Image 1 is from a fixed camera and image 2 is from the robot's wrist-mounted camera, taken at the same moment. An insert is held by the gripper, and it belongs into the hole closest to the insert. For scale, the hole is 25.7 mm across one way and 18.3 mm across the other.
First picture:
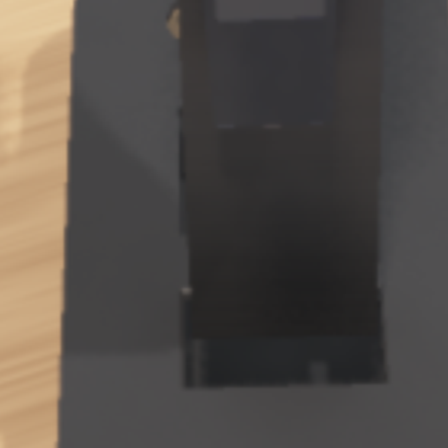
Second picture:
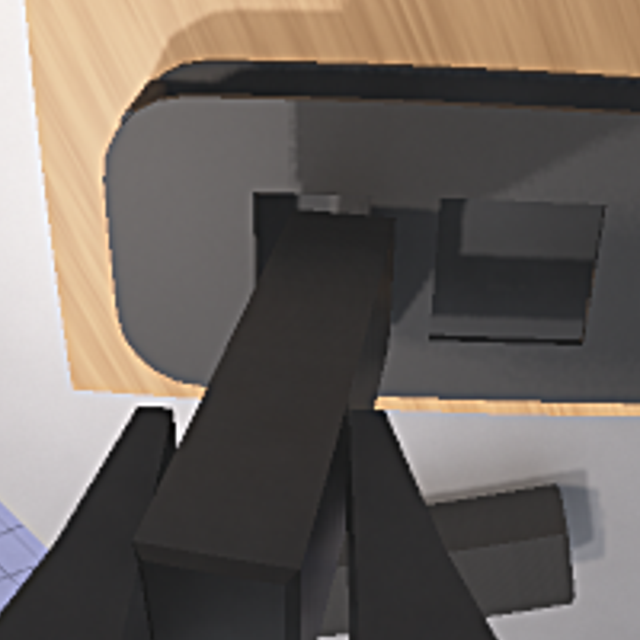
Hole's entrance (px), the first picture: [282, 334]
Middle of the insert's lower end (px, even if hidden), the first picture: [282, 295]
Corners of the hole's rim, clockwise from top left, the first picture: [183, 290], [379, 284], [385, 381], [183, 386]
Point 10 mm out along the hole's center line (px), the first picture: [281, 277]
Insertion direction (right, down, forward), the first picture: [0.07, 0.76, 0.65]
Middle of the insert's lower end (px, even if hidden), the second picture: [343, 275]
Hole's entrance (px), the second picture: [312, 266]
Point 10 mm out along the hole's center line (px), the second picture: [306, 298]
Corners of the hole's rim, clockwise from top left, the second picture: [255, 193], [370, 198], [364, 334], [258, 329]
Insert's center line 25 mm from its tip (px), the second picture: [314, 362]
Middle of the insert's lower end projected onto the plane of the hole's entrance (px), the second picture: [344, 269]
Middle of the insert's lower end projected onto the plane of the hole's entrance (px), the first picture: [283, 306]
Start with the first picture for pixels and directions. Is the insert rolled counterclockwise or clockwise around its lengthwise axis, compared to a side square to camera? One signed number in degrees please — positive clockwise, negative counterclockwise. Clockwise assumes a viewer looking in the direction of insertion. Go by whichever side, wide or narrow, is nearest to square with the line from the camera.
-1
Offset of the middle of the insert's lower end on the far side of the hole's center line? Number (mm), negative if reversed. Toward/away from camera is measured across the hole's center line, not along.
5.3
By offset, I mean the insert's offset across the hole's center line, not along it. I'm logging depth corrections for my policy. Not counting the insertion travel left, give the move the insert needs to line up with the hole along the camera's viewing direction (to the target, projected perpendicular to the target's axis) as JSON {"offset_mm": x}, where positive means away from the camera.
{"offset_mm": -5.3}
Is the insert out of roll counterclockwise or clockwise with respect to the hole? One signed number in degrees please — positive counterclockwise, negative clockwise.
0
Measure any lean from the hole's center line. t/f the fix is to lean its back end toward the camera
false
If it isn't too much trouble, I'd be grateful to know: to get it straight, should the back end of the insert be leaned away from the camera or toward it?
Away
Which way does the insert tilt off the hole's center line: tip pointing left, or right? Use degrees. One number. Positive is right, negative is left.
0
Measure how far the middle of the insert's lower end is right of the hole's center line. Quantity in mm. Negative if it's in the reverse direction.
0.1
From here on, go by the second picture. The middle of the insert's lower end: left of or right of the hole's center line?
Right
